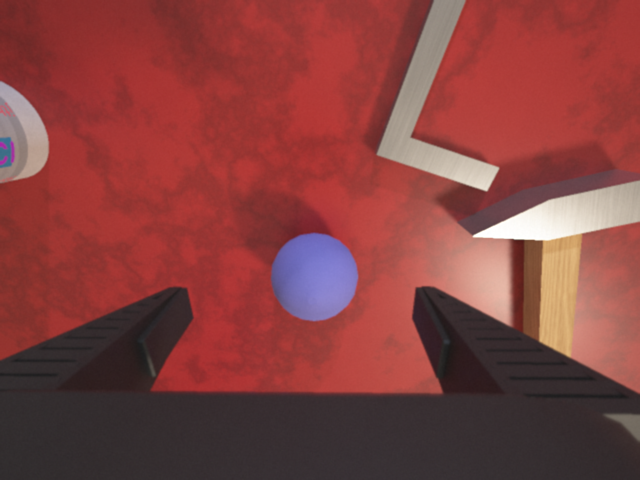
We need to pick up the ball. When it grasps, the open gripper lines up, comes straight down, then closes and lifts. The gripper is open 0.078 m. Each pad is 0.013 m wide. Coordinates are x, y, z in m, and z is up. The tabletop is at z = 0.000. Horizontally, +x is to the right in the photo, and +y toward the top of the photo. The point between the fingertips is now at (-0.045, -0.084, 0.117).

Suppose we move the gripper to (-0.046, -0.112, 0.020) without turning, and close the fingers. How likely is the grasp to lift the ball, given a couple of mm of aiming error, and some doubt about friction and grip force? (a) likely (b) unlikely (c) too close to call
a
